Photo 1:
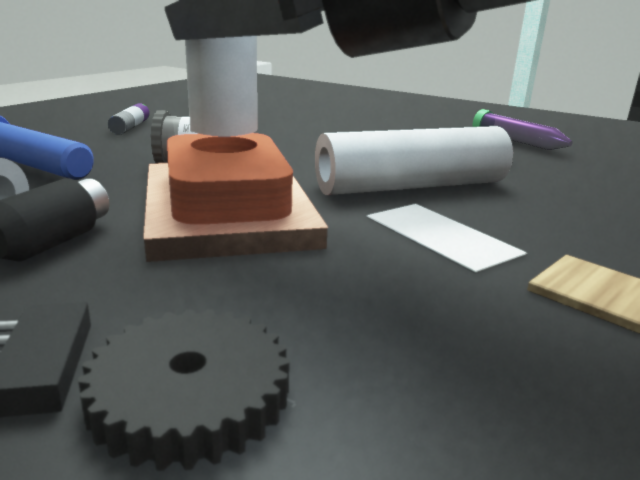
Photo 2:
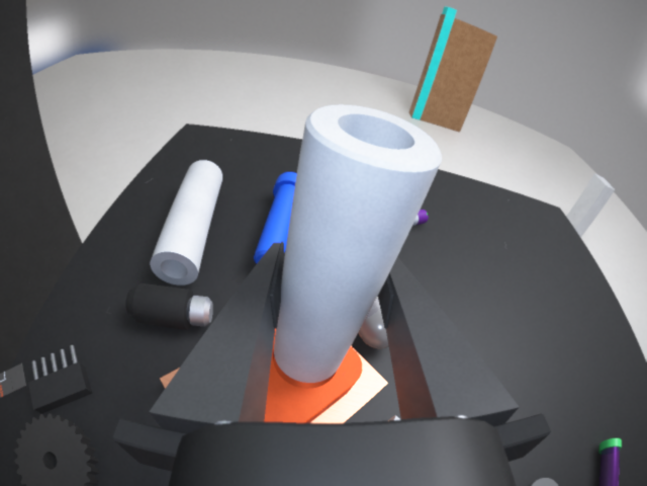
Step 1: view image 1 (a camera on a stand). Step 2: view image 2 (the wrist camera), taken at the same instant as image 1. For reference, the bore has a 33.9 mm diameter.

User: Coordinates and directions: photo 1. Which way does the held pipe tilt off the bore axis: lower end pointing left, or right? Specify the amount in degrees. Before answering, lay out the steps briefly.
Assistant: Lower end at (224, 128)
30 mm back along its center line: (222, 66)
If it were straight, that would be at (222, 66)
The difference has a component of 0.1 px left
At about 2.1 px/mm, that's 0.1 / 2.1 = 0.0 mm
Its rear end leans asin(0.0 / 30) = 0° that way
Answer: 0°
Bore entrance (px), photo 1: (224, 144)
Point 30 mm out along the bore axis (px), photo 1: (222, 84)
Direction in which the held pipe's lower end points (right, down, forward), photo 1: [-0.04, 0.91, 0.41]
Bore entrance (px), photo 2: (306, 357)
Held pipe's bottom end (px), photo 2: (308, 350)
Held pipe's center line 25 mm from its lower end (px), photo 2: (316, 325)
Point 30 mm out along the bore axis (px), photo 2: (315, 329)
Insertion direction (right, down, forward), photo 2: [-0.19, 0.71, 0.68]
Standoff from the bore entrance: 8.1 mm
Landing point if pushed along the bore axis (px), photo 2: (306, 357)
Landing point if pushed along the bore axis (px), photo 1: (224, 144)
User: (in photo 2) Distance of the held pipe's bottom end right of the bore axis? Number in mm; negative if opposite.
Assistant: 0.0
